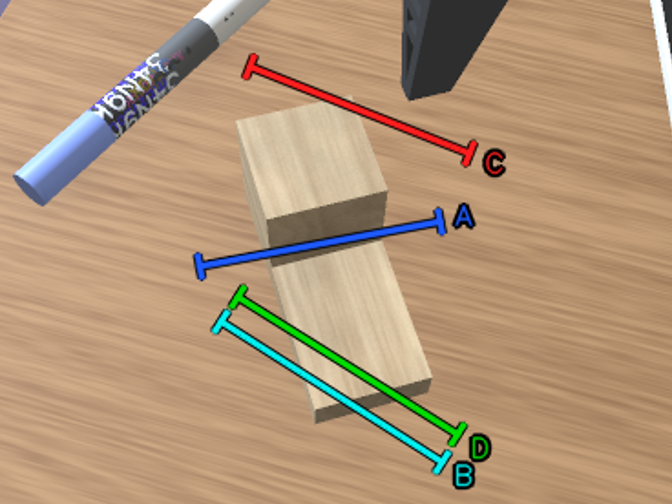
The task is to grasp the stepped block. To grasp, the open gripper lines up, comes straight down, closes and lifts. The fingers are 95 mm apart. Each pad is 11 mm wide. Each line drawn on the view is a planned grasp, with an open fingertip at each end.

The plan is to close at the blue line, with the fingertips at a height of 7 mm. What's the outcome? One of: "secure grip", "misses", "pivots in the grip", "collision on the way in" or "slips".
secure grip
